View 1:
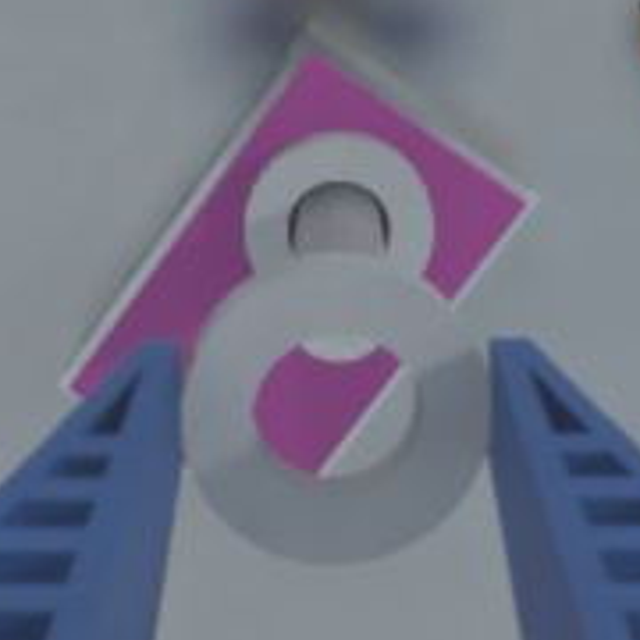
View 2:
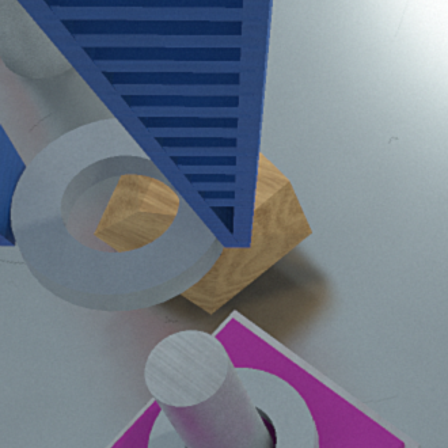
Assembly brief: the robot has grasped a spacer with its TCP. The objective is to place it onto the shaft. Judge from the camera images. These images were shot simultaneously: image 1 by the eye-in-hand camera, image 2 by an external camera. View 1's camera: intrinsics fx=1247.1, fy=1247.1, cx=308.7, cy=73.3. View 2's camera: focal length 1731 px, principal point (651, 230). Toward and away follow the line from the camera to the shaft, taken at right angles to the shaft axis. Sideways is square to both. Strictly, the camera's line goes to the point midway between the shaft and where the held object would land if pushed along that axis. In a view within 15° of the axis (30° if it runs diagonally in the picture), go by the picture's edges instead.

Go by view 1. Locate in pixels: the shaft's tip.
(339, 313)
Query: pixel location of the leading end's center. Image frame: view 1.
(333, 397)
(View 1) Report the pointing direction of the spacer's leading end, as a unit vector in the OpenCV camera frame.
[-0.07, -0.12, 0.99]
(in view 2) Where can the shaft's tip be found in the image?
(186, 368)
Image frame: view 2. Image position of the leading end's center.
(126, 221)
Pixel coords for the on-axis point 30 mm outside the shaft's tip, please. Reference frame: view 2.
(149, 305)
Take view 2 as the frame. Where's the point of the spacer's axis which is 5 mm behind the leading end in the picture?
(121, 207)
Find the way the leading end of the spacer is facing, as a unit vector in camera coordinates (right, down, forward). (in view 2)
[-0.09, 0.52, 0.85]
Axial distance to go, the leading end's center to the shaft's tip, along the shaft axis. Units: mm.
49 mm
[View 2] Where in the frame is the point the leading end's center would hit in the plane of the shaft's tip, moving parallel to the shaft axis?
(188, 332)
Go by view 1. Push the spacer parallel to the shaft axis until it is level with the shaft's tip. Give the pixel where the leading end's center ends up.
(334, 266)
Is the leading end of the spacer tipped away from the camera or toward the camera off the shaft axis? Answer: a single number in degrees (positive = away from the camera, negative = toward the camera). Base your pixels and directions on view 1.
4
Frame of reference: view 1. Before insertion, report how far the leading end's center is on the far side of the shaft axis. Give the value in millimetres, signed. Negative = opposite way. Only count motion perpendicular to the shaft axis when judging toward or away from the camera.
-8
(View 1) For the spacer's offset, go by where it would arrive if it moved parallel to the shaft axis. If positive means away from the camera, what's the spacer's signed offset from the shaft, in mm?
-8 mm
